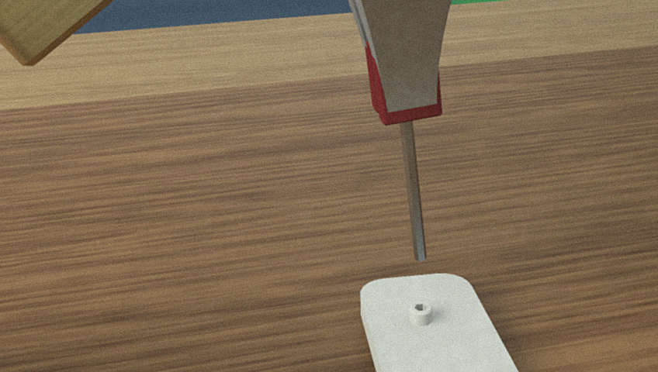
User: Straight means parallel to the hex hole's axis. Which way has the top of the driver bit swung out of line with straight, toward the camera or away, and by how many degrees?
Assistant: Toward the camera, 2°

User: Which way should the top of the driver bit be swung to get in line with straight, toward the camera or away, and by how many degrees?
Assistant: Away from the camera, 2°

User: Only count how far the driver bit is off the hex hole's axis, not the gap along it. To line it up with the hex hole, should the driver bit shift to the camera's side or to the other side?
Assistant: the camera's side

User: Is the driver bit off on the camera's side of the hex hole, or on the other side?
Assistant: the other side

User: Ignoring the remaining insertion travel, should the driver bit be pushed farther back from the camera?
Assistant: No.

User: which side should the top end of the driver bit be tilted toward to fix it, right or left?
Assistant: right

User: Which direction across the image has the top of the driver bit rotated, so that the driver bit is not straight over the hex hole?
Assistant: Left

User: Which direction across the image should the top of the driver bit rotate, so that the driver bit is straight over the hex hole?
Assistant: Right
